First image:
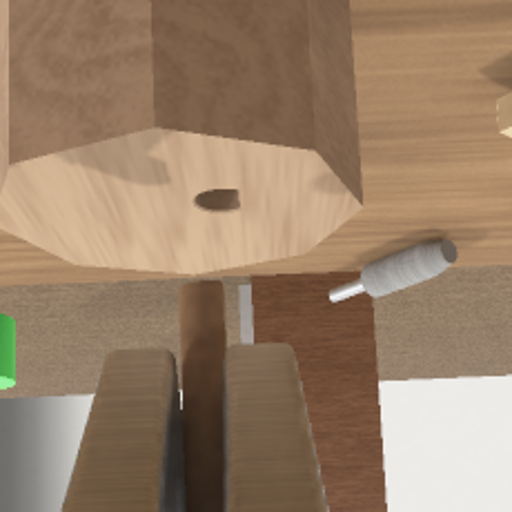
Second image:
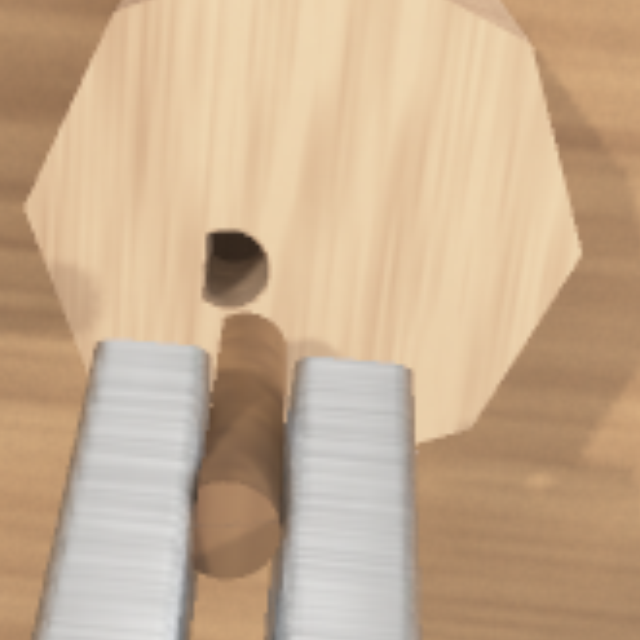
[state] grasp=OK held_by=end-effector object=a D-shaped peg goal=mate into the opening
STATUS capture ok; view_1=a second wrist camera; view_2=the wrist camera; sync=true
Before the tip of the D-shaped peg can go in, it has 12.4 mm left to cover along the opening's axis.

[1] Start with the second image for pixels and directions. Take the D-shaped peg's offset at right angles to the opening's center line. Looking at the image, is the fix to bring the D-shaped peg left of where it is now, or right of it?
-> The fix is to bring it left.
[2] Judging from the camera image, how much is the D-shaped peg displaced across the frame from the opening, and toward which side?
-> 2.4 mm toward the right
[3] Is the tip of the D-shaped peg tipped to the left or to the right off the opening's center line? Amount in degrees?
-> 0°
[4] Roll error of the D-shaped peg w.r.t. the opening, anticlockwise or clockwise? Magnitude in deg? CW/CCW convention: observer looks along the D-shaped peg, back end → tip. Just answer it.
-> 0°
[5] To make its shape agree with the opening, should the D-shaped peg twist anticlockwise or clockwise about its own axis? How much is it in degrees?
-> 0°
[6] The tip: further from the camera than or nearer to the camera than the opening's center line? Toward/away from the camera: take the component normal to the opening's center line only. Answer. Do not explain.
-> further
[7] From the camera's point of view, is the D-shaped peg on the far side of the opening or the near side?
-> The far side
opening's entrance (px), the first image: (223, 201)
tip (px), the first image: (207, 289)
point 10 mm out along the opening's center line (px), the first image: (226, 276)
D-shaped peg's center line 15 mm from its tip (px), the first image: (212, 410)
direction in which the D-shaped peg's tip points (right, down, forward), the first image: [-0.05, -0.99, 0.15]
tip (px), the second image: (244, 353)
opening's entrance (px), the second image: (227, 270)
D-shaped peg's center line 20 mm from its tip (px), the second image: (234, 452)
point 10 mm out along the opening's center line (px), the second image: (221, 307)
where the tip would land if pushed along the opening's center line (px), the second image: (250, 303)
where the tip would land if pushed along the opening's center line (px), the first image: (203, 192)
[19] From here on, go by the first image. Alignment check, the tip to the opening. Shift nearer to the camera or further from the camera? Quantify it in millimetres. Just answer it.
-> 2.8 mm further
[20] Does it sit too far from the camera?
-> No.
